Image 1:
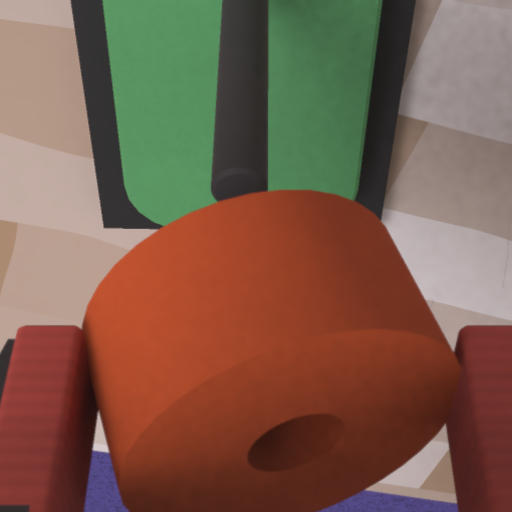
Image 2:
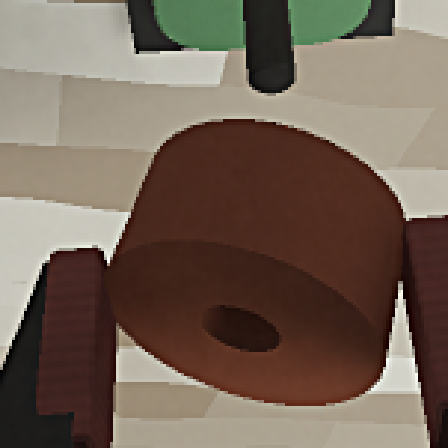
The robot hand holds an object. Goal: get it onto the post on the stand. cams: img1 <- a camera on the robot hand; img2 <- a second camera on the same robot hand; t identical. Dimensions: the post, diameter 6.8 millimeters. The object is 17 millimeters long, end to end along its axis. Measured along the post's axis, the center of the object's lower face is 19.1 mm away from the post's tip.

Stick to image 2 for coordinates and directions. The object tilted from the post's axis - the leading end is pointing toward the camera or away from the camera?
Away
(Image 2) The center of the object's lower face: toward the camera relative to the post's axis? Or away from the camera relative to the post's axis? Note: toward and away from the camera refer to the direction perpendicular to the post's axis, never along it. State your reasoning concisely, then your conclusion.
Image 2: leading end at (276, 207), post at (272, 80)
Image 1: leading end at (242, 305), post at (239, 191)
Let g be the gap along the axis, d the offset away from image 2's camera, and s the offset to the right in image 2
s ≈ -0.8 mm
In image 2 it looks 15.8 mm out along the axis: 0.77 g + 0.64 d = 15.8
In image 1 it looks 11.7 mm out along the axis: 0.68 g - 0.73 d + 0.03 s = 11.7
Solving: g = 19.1 mm, d = 1.7 mm
Answer: Away
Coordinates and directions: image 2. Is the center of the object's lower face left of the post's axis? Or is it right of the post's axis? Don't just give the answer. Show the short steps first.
Leading end at (276, 207), post at (272, 80)
Gap along the axis ≈ 19.1 mm
Pushed straight on, it lands at (266, 89)
Its miss has a component of 6.0 px left
Scale that way ≈ 7.11 px/mm
Offset = 6.0 / 7.11 = 0.8 mm
Answer: Left
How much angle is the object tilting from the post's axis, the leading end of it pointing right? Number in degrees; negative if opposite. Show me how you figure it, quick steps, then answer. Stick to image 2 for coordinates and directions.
Leading end at (276, 207)
10 mm back along its center line: (255, 276)
If it were straight, that would be at (282, 280)
The difference has a component of 26.2 px left
At about 8.37 px/mm, that's 26.2 / 8.37 = 3.1 mm
Its back end leans asin(3.1 / 10) = 18° that way, so its leading end points right
Answer: 18
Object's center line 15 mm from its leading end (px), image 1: (290, 426)
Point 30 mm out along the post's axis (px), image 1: (232, 403)
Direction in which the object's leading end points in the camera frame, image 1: [-0.31, -0.74, 0.60]
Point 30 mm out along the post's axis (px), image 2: (289, 279)
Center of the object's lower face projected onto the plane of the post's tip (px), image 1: (246, 180)
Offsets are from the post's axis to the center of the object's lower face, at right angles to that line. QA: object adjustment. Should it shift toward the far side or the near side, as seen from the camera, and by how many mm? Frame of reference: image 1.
Far side, 1.9 mm
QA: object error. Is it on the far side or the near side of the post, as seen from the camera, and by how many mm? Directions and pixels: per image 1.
Near side, 1.9 mm
